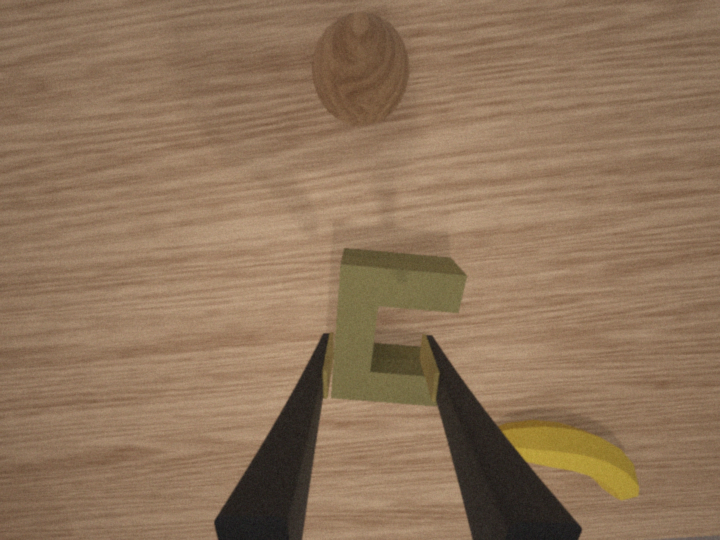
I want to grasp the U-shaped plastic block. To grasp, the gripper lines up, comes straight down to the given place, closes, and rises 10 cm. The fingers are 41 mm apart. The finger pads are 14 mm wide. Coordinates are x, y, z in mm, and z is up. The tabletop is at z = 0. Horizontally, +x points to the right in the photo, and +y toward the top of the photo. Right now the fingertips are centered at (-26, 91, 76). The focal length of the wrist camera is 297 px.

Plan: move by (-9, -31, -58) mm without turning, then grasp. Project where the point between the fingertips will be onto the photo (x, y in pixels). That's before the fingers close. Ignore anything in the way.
(360, 334)

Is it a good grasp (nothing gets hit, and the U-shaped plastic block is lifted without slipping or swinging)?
Yes

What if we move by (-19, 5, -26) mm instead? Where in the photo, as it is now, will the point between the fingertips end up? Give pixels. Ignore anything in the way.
(341, 310)

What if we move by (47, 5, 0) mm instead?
(477, 337)

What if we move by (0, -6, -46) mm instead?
(373, 309)
